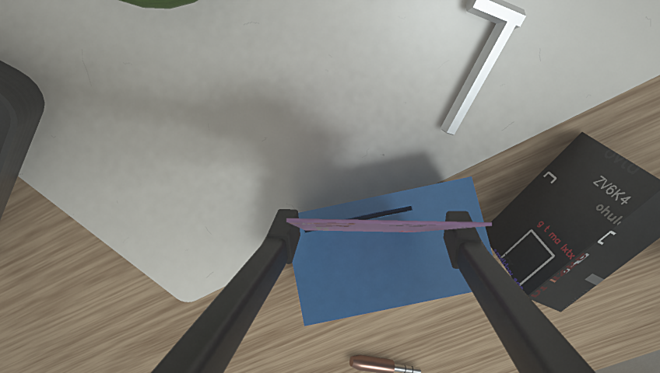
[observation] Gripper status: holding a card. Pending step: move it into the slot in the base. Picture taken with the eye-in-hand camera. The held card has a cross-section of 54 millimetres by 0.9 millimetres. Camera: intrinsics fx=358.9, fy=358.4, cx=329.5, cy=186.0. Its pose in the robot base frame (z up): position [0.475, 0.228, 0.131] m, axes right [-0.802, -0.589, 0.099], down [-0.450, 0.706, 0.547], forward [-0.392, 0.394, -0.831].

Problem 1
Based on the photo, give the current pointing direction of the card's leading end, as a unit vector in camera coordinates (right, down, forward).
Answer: [-0.01, 0.15, 0.99]
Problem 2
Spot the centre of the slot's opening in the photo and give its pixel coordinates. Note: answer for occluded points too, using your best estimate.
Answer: (358, 219)
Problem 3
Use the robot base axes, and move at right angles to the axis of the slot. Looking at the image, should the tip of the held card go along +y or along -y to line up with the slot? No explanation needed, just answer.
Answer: -y
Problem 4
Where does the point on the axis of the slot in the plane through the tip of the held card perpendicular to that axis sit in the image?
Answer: (358, 218)
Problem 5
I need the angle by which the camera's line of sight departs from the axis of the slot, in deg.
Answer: 3.1
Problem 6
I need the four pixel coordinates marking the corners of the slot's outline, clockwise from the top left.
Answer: (304, 228), (411, 205), (412, 210), (305, 232)
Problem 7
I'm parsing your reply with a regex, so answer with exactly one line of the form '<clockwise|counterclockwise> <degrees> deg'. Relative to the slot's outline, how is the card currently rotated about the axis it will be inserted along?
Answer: clockwise 12.7 deg
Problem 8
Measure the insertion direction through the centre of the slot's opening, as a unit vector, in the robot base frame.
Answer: [-0.49, 0.46, -0.74]
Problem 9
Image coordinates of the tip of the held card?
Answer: (359, 230)
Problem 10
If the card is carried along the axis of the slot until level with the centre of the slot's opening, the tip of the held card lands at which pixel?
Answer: (359, 230)
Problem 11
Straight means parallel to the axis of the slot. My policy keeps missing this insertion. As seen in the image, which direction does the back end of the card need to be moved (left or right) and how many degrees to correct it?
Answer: Left, 3.5 degrees
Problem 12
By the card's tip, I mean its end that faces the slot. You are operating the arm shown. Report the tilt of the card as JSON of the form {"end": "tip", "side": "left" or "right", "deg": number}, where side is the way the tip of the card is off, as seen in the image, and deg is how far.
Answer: {"end": "tip", "side": "left", "deg": 3.5}
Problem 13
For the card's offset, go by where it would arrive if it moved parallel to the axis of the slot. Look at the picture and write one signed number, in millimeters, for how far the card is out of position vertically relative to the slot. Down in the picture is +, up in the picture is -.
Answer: +6 mm
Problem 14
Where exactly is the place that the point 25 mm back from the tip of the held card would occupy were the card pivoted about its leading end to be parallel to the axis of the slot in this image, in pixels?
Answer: (361, 229)
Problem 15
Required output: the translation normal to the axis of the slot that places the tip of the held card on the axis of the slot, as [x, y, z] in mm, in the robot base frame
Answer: [2.6, -3.4, -3.8]
